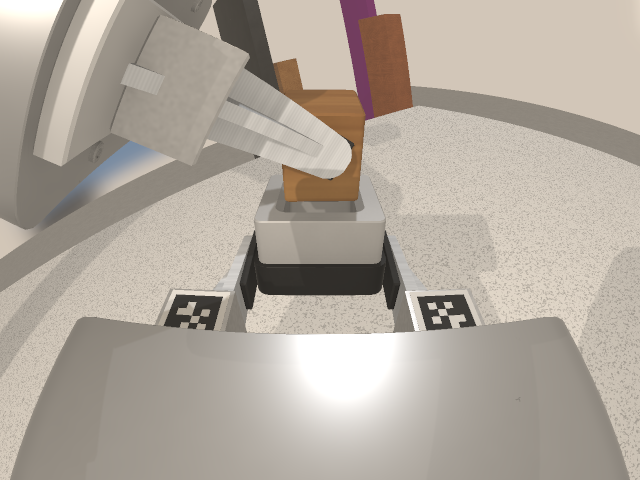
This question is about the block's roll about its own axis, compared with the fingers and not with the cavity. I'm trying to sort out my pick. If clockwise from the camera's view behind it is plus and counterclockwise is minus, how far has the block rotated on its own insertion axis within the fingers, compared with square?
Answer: 13.2°

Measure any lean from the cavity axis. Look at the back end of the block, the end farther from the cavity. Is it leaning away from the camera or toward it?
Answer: Toward it

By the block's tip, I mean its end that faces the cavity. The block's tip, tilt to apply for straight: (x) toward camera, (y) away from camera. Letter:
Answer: x
